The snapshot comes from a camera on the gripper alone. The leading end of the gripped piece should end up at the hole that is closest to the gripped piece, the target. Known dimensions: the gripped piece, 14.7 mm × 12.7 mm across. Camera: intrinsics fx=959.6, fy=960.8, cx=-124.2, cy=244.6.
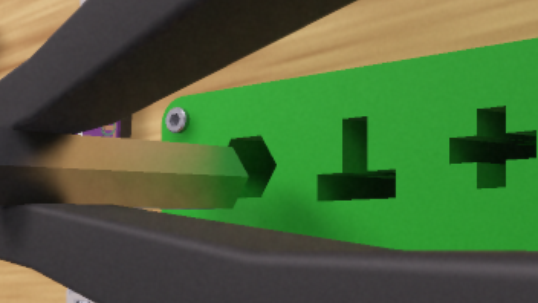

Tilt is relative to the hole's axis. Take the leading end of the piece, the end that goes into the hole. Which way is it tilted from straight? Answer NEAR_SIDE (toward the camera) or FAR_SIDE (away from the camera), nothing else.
FAR_SIDE
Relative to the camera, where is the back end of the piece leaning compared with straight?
Toward the camera
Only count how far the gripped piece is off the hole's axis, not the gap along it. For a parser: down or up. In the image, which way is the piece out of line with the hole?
down
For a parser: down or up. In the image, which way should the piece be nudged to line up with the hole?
up
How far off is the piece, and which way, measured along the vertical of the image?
2.7 mm toward the bottom
